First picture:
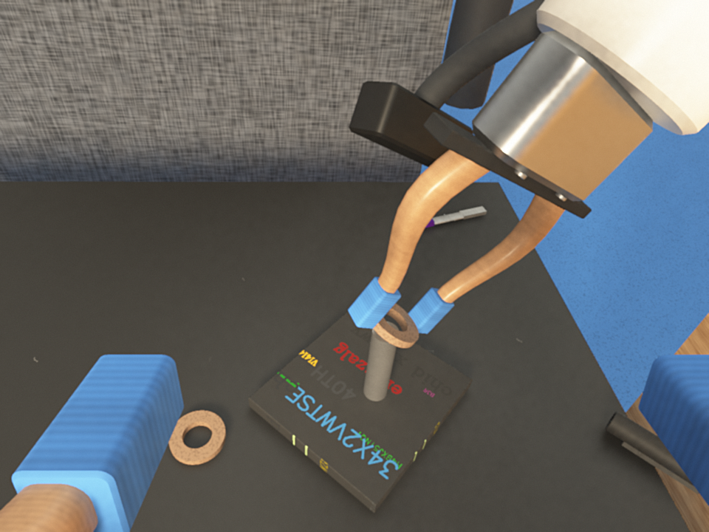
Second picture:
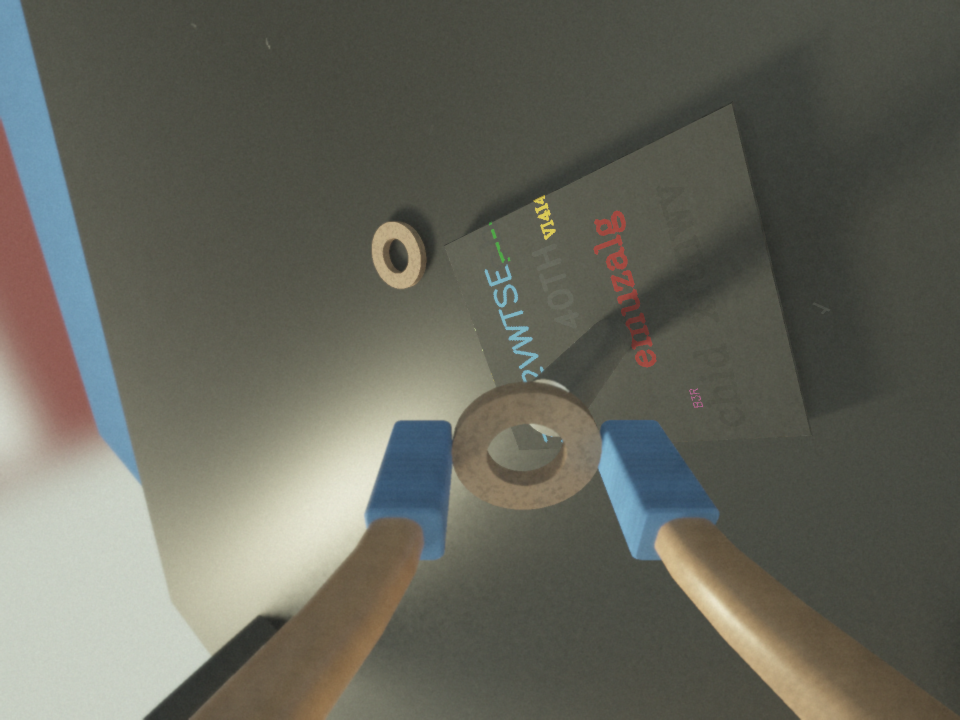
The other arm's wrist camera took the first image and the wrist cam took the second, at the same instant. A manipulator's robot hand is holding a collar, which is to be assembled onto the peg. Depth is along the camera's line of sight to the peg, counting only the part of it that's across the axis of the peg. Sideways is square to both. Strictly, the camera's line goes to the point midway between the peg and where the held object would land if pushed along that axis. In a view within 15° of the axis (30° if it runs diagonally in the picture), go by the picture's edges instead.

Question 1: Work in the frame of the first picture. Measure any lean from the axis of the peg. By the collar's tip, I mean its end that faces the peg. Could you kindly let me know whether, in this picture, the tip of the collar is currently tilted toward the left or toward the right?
The tip is tilted toward the left.
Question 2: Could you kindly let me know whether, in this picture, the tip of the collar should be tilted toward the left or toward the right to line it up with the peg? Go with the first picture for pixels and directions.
The tip should be tilted toward the right.
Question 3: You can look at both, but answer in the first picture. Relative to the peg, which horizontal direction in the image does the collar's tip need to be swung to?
Right
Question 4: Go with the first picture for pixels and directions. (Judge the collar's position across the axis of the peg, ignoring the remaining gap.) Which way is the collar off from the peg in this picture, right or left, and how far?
Right, 1.3 mm
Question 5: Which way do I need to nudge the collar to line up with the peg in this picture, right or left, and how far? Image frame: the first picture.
Left, 1.3 mm
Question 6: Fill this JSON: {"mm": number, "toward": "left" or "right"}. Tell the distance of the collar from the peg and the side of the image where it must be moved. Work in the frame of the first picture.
{"mm": 1.3, "toward": "left"}
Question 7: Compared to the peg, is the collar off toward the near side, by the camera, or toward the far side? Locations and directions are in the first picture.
Toward the near side, 3.3 mm.
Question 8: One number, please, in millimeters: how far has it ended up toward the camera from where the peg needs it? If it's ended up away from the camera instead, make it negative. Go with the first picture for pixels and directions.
+3.3 mm
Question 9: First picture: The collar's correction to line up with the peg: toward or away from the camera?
Away
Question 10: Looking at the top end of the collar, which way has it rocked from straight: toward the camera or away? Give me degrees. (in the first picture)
Away from the camera, 17°
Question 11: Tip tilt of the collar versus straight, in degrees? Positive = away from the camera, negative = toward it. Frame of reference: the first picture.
-17°
